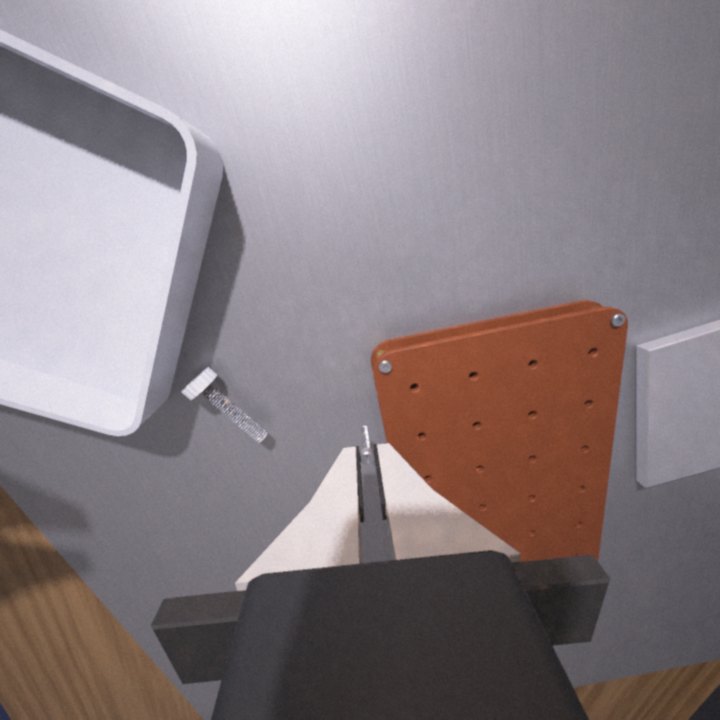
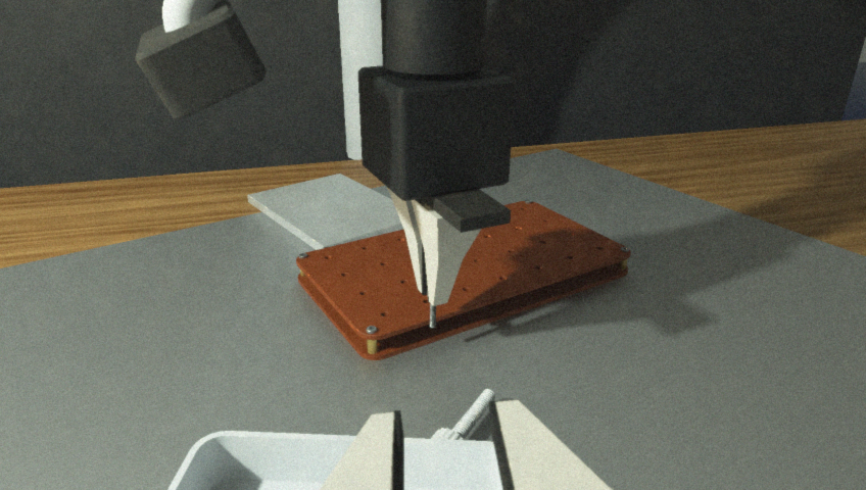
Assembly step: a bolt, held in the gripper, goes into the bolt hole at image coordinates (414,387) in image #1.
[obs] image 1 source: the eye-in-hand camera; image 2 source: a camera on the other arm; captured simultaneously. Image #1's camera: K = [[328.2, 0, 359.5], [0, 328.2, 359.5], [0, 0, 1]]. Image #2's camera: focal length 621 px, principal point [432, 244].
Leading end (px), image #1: [364, 428]
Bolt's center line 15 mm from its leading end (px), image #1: [366, 450]
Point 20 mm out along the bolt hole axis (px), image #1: [426, 413]
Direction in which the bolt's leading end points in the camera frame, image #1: [-0.04, -0.38, 0.92]
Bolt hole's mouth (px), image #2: [384, 314]
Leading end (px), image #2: [433, 326]
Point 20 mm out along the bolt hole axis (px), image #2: [383, 279]
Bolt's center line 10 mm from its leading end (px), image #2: [433, 308]
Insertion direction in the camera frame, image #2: [0.00, 0.90, 0.43]
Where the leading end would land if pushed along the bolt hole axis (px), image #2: [433, 328]
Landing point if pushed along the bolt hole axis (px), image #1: [364, 426]
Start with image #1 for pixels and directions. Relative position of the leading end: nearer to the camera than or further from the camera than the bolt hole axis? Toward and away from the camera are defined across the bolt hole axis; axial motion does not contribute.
Further
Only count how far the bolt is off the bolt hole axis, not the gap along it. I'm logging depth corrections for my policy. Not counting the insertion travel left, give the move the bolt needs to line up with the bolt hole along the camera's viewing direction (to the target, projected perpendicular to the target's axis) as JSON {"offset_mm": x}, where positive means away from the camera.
{"offset_mm": -12.6}
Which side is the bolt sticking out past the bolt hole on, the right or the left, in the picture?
left
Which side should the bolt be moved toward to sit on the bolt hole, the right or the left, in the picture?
right
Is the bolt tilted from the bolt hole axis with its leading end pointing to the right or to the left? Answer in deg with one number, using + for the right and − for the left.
0.4
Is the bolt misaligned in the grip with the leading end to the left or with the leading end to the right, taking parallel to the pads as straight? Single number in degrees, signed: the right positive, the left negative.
0.0
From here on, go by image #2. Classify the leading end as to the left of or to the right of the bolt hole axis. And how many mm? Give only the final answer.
Right, 23.8 mm
